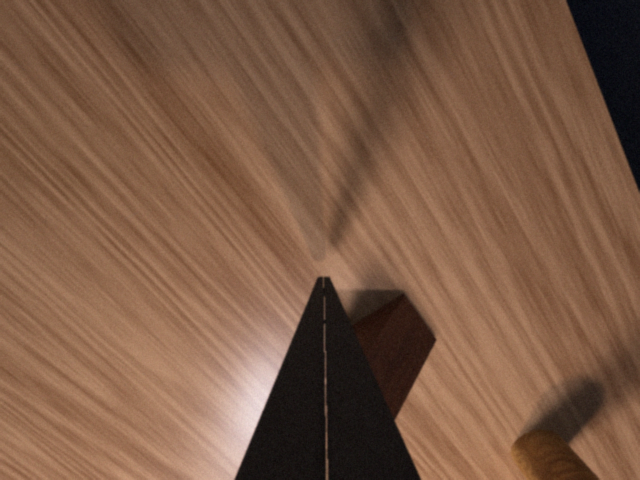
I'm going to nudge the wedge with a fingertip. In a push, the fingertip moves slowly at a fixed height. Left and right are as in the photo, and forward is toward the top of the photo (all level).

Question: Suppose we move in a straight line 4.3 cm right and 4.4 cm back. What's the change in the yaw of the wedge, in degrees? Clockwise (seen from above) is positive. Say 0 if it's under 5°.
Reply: 26

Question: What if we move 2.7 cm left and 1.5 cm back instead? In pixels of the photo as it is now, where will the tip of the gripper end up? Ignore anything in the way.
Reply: (280, 303)
